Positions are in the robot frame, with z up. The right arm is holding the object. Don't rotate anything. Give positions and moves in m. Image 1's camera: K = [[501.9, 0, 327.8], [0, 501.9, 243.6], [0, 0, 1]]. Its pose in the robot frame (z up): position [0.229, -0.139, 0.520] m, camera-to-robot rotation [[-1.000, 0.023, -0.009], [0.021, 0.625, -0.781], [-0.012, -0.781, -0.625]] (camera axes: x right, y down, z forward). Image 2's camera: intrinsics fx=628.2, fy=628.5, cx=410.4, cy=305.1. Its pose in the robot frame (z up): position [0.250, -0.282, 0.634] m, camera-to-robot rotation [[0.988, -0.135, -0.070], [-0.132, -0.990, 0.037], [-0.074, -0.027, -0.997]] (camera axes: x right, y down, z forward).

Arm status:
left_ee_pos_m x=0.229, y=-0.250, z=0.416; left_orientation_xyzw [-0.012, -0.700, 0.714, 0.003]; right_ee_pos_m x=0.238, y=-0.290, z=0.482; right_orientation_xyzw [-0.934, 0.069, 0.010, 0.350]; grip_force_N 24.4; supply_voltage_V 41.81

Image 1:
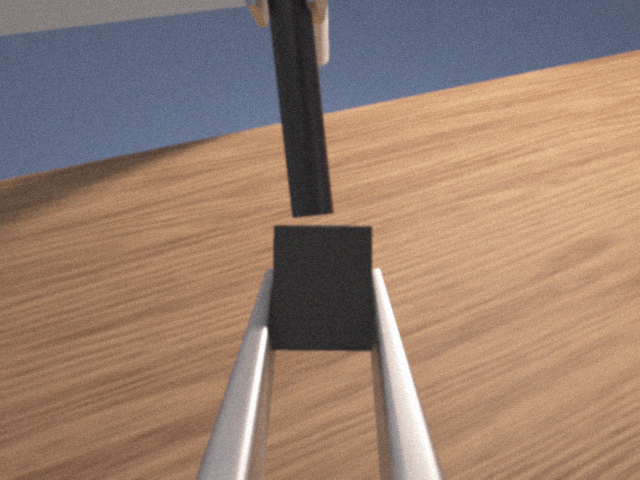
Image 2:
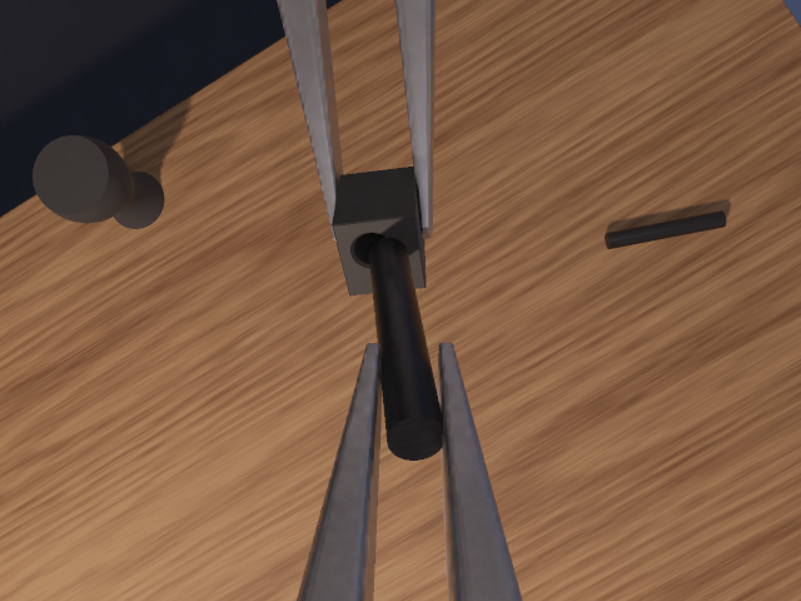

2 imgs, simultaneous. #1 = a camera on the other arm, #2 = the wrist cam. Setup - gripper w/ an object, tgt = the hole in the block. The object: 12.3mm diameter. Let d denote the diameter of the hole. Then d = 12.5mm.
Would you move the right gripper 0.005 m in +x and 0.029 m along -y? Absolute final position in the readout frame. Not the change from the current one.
x=0.243, y=-0.319, z=0.482
